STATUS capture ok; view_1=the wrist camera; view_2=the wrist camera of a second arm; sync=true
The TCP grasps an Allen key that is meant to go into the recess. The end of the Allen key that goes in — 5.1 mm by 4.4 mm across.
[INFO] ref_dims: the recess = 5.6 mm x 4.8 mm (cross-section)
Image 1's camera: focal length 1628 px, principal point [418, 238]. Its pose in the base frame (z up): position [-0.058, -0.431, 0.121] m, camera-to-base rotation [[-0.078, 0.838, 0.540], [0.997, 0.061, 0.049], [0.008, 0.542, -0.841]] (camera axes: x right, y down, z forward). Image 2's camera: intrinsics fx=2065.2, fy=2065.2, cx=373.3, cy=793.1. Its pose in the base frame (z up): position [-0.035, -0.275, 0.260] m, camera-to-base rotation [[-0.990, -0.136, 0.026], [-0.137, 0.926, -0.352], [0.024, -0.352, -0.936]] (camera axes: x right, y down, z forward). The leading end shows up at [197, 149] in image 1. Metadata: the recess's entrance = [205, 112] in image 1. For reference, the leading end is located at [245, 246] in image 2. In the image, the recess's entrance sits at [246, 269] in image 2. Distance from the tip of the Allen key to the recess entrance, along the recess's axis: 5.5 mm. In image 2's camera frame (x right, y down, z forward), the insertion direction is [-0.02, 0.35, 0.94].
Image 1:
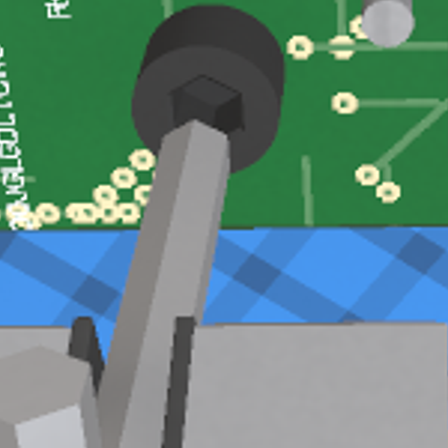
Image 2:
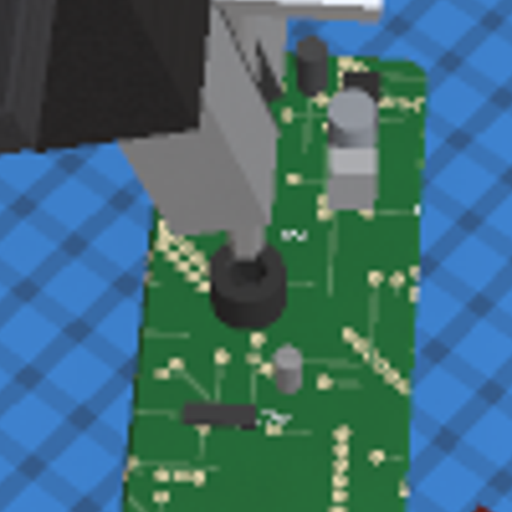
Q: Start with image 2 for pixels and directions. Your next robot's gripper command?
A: It's lined up and straight, so push it straight in.

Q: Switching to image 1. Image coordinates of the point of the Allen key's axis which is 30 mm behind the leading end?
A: [138, 421]

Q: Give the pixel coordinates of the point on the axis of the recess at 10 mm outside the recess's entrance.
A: [190, 183]

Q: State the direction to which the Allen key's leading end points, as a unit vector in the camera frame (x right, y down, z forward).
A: [-0.01, -0.54, 0.84]

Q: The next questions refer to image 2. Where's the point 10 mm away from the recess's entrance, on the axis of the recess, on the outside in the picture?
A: [244, 225]

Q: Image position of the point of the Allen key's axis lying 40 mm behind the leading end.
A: [235, 43]

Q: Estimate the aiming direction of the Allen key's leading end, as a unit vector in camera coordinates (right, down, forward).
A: [-0.03, 0.35, 0.94]

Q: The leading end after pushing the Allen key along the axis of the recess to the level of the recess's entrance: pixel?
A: [247, 269]

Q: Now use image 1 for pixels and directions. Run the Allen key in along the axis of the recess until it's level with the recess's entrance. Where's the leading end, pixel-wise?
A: [205, 112]
